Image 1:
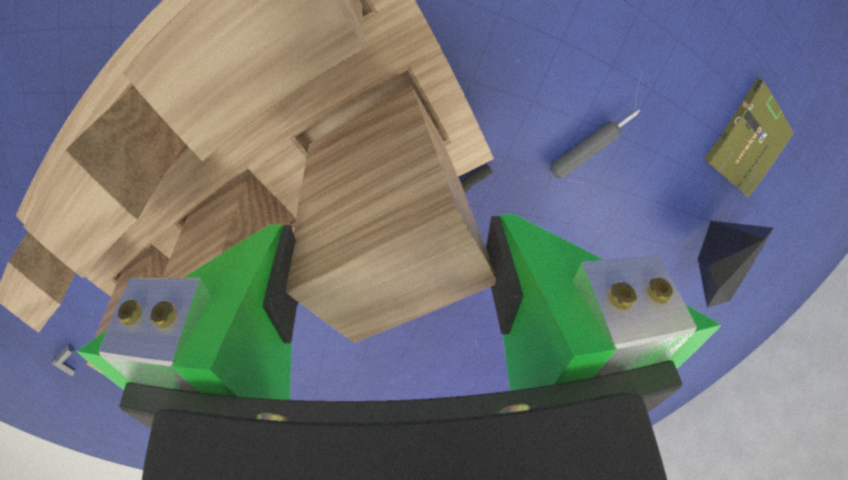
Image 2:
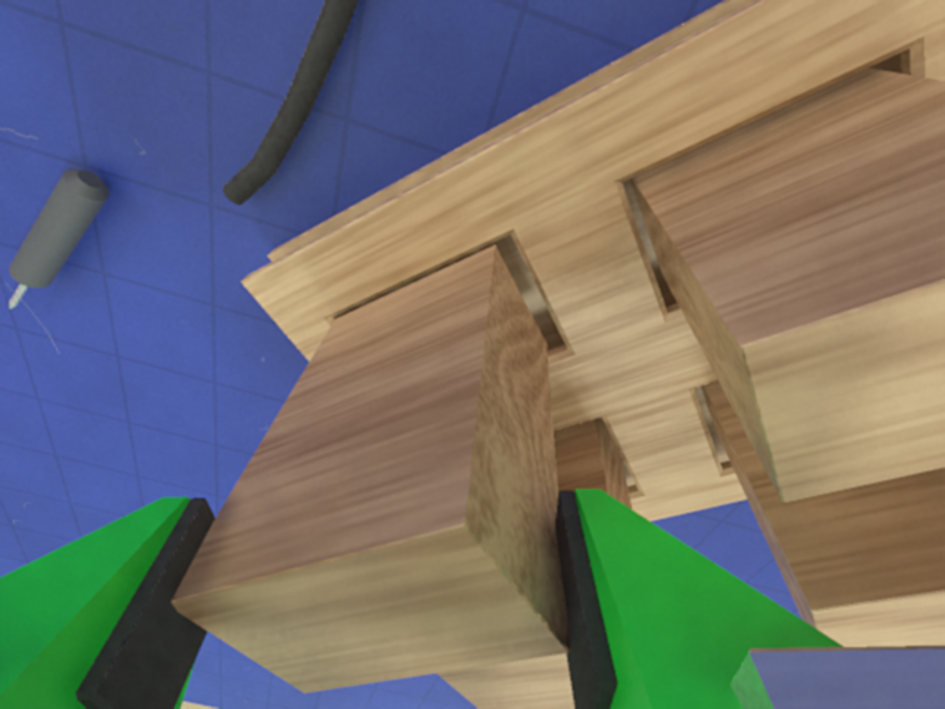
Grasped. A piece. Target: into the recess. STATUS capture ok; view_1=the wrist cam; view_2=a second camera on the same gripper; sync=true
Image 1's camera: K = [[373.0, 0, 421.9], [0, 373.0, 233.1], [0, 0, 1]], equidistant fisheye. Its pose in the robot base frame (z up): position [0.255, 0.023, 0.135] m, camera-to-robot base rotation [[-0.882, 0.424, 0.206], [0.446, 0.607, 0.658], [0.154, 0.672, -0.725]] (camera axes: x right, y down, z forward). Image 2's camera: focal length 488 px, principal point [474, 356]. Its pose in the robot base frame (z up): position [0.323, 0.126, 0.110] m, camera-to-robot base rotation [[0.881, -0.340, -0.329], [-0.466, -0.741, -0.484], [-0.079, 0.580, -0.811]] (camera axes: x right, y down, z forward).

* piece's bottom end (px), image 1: [377, 142]
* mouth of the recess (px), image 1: [371, 138]
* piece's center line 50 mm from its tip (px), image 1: [389, 241]
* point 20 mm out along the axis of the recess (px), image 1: [374, 169]
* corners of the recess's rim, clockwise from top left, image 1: [293, 138], [407, 71], [447, 141], [342, 196]
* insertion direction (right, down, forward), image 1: [-0.15, -0.67, 0.72]
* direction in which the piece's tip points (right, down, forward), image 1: [-0.15, -0.67, 0.72]
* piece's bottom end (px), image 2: [440, 331]
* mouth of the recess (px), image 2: [449, 336]
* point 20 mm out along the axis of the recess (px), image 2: [437, 392]
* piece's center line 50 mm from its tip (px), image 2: [393, 519]
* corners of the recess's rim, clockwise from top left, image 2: [331, 319], [510, 236], [568, 352], [403, 412]
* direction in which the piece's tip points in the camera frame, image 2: [0.08, -0.58, 0.81]
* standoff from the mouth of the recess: 0.5 mm
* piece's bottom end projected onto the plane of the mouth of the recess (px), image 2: [440, 329]
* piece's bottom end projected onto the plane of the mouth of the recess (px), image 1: [377, 142]
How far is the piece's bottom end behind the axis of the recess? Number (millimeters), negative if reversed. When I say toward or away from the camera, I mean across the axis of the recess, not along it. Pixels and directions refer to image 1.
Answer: 1.7
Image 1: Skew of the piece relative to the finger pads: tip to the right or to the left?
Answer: left
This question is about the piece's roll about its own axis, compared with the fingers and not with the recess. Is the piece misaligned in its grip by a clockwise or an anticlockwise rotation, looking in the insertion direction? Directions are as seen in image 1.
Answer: Anticlockwise
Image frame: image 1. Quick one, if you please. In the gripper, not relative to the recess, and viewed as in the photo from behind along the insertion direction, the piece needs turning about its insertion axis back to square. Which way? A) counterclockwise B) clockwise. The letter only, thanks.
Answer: B
